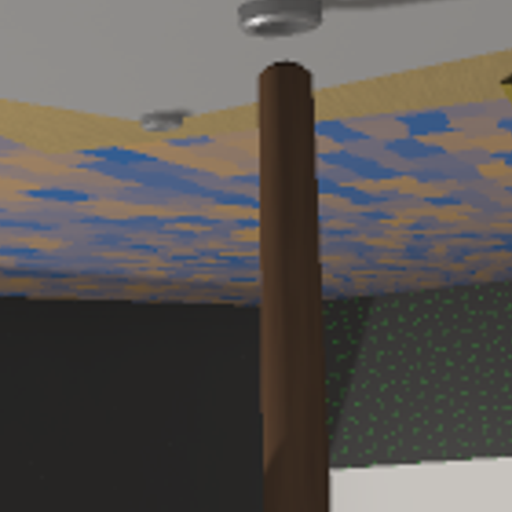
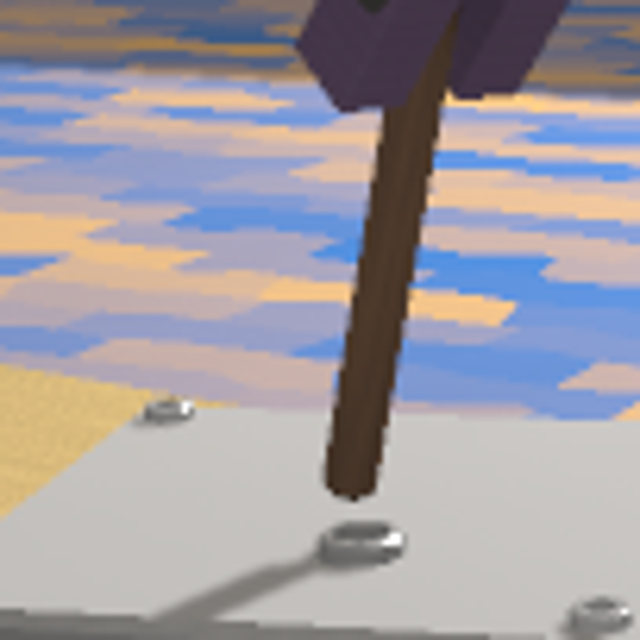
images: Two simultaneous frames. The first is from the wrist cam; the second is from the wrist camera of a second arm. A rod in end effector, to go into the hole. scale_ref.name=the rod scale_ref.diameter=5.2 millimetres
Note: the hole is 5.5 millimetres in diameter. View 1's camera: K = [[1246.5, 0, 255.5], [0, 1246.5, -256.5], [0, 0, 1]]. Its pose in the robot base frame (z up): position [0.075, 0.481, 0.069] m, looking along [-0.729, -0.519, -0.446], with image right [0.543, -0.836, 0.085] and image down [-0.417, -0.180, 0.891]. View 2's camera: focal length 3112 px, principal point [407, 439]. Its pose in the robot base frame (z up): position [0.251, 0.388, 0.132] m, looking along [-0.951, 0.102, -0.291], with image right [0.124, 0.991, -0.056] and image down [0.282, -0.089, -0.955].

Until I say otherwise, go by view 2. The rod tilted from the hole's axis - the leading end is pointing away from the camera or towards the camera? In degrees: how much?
away, 9°
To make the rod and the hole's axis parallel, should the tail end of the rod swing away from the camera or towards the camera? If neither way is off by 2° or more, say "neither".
away
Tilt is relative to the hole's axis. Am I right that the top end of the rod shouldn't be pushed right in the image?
Yes
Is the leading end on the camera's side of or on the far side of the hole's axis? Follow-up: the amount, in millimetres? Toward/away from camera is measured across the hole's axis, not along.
far side, 1.1 mm
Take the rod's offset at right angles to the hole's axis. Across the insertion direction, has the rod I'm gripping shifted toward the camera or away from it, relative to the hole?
It has shifted away from the camera.
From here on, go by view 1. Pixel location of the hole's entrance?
[281, 28]
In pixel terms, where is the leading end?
[285, 69]
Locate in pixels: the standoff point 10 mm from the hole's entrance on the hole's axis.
[291, 136]
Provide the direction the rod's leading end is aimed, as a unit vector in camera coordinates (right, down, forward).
[-0.01, -0.76, 0.65]
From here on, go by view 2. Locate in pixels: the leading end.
[347, 491]
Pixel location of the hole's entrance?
[360, 531]
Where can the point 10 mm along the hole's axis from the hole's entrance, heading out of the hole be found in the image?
[353, 429]
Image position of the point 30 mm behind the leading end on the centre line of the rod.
[398, 192]
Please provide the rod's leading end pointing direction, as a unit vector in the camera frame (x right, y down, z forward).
[-0.16, 0.89, 0.42]
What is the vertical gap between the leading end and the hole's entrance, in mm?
3.6 mm
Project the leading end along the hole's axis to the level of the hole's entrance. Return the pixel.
[350, 528]
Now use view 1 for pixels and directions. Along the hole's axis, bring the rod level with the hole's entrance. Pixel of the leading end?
[281, 31]
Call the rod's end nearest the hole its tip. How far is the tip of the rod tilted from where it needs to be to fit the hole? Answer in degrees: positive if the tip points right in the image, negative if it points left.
+4°
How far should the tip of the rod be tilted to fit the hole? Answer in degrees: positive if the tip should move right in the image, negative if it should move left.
-4°
